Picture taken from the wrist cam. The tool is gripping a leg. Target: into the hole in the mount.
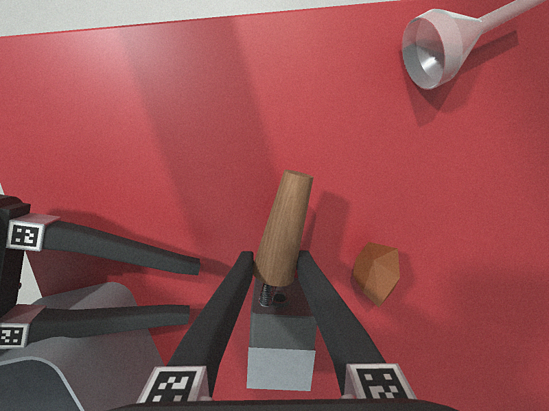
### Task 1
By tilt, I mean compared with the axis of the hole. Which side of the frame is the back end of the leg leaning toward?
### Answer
Right
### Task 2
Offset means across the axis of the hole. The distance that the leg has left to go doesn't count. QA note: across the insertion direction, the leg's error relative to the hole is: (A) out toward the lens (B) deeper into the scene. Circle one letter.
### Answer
A
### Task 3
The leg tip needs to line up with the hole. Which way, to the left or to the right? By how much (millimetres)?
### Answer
10.1 mm right
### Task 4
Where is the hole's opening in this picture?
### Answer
(279, 296)
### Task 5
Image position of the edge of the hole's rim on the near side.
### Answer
(279, 300)
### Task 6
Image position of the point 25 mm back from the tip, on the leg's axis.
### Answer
(273, 272)
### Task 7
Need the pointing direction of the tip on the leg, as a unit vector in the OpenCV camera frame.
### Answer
[-0.23, 0.94, 0.26]
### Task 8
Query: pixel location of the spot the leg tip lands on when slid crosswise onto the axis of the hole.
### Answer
(279, 293)
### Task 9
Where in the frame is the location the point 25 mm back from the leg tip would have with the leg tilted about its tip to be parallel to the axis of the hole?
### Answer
(267, 271)
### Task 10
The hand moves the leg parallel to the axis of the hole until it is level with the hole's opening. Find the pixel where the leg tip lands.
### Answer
(264, 305)
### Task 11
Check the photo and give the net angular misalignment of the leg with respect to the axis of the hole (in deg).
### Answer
10
